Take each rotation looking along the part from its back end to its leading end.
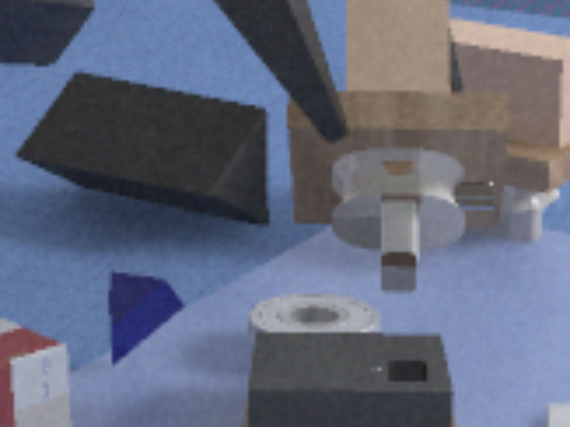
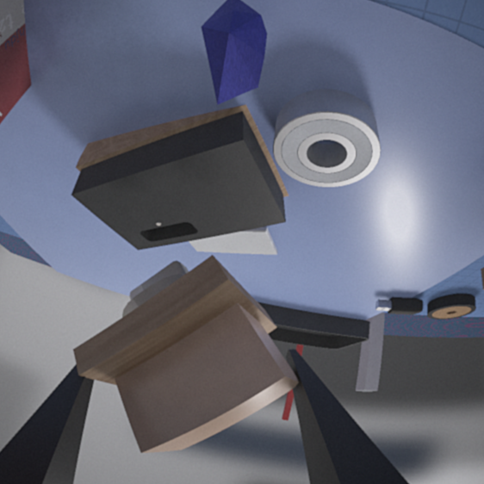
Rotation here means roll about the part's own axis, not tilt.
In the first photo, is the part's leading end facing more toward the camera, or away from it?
Toward
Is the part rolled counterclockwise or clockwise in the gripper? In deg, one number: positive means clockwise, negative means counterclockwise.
-30
